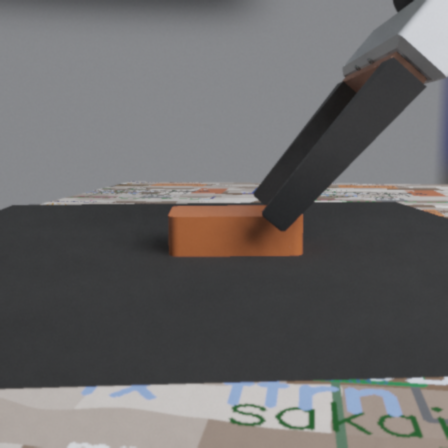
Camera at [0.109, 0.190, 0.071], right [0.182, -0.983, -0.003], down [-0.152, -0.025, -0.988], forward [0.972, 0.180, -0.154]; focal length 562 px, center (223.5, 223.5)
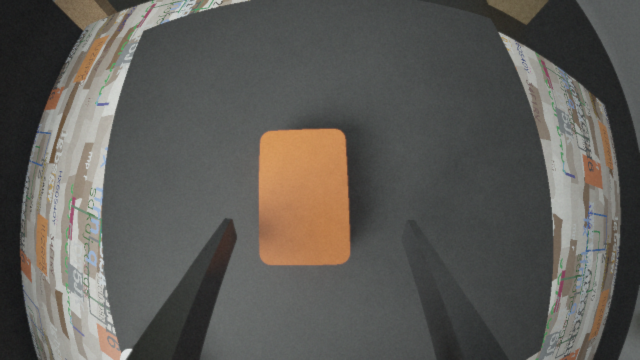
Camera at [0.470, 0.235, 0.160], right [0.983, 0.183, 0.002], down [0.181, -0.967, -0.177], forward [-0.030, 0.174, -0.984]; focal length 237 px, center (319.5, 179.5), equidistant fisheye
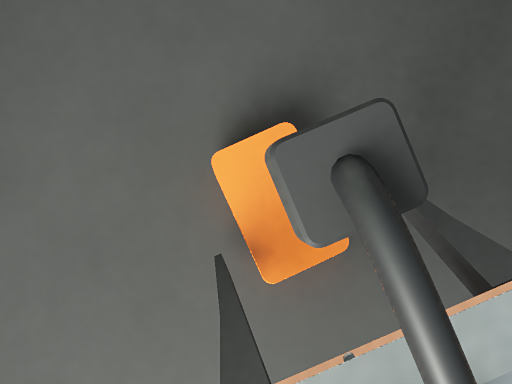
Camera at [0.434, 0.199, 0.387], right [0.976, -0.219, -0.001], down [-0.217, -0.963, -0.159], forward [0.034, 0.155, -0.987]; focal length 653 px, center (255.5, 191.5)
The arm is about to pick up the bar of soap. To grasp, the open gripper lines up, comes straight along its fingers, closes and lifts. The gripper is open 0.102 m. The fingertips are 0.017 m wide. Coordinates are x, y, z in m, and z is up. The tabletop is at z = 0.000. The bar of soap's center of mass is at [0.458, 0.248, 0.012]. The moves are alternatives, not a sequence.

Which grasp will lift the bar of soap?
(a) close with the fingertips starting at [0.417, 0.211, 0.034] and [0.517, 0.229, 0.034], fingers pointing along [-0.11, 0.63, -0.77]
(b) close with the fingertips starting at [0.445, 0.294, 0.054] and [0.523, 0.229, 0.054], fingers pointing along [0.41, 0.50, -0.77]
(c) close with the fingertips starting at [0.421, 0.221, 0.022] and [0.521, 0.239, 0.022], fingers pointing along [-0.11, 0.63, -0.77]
(c)

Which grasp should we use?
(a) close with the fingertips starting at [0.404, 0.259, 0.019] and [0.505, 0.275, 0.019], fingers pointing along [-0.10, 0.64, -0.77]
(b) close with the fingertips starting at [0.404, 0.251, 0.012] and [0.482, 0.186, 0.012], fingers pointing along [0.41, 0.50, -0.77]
(a)

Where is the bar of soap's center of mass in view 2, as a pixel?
[304, 197]

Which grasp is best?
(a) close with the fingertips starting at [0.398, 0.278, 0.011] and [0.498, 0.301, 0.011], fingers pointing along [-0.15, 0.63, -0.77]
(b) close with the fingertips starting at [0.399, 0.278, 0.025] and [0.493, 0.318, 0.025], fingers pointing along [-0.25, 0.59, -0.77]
(a)
